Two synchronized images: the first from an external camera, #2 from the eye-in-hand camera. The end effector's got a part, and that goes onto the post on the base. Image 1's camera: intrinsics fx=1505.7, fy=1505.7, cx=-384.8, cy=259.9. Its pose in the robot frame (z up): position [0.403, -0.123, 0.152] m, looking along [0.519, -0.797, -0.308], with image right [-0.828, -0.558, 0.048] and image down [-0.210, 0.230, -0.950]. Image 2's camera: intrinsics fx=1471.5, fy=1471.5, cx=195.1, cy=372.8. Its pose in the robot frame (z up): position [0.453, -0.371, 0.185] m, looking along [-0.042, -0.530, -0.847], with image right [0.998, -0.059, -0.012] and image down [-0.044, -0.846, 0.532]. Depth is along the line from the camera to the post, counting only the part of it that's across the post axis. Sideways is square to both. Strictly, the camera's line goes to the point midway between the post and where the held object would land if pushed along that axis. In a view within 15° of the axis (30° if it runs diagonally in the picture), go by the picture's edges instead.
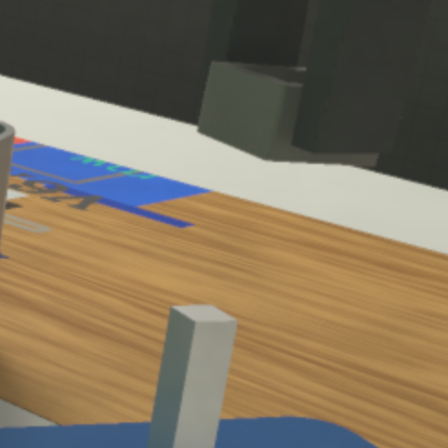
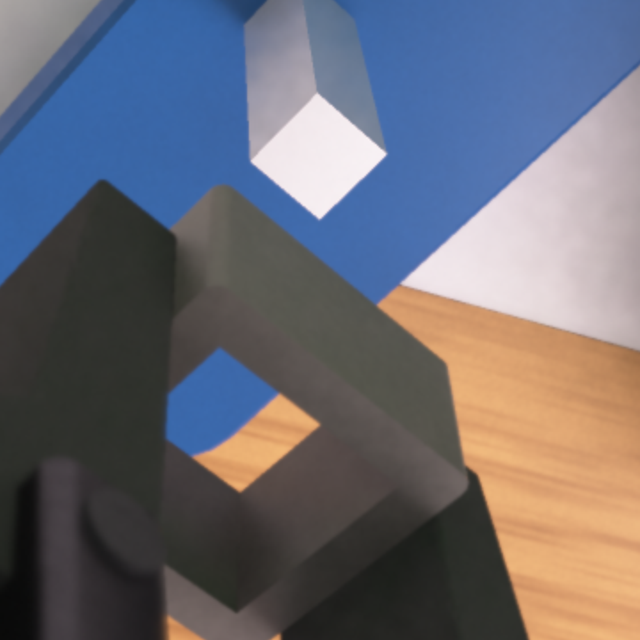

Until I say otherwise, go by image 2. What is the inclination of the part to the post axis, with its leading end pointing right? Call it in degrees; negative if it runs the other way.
2
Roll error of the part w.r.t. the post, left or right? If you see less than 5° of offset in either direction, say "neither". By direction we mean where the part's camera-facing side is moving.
neither
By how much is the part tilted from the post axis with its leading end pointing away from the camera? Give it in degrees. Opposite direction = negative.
-2
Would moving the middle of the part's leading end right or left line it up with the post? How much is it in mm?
8.7 mm right
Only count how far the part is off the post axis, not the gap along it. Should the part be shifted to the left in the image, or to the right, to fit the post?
It should be shifted to the right.
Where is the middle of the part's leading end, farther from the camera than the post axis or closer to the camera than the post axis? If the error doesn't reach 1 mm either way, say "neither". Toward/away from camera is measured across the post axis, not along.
Farther
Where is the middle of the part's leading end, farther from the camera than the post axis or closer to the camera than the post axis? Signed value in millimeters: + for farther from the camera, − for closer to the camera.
1.6
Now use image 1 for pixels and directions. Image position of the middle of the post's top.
[203, 313]
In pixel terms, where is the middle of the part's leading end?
[283, 149]
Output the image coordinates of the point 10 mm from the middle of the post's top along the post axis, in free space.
[212, 266]
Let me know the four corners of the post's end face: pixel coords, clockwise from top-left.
[170, 305], [211, 304], [237, 320], [195, 321]
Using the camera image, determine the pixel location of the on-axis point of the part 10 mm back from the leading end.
[295, 98]
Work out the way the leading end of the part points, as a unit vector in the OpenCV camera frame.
[-0.10, 0.95, 0.30]
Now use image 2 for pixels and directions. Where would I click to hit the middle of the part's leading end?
[233, 373]
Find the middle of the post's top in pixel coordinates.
[318, 157]
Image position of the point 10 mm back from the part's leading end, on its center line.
[230, 452]
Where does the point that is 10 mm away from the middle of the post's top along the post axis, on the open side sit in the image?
[325, 202]
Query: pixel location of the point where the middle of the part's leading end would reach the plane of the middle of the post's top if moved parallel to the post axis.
[229, 180]
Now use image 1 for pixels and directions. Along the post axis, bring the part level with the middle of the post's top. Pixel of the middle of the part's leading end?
[250, 320]
